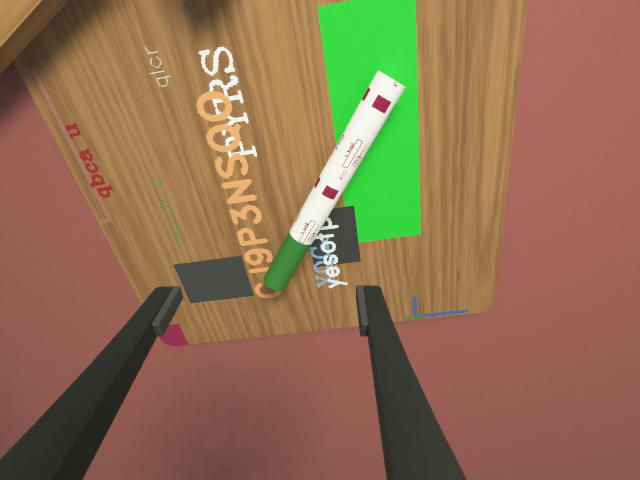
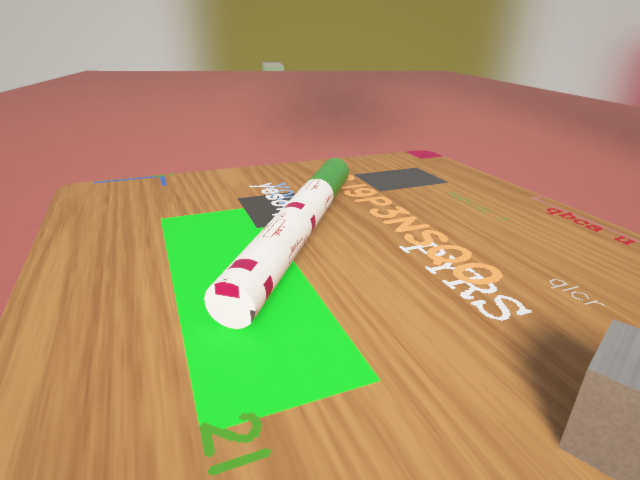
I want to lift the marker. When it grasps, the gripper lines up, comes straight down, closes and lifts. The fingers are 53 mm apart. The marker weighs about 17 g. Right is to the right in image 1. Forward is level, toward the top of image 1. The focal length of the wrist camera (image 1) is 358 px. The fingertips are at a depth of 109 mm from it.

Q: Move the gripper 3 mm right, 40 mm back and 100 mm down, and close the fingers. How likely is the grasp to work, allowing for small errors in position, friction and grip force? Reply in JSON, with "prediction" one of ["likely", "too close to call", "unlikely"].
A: {"prediction": "unlikely"}

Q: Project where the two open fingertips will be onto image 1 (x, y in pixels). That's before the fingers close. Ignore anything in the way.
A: (257, 238) and (345, 238)

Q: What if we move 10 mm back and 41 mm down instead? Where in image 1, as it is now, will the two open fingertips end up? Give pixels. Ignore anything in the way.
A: (220, 248) and (347, 247)

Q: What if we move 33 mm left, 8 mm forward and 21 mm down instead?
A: (104, 234) and (256, 233)
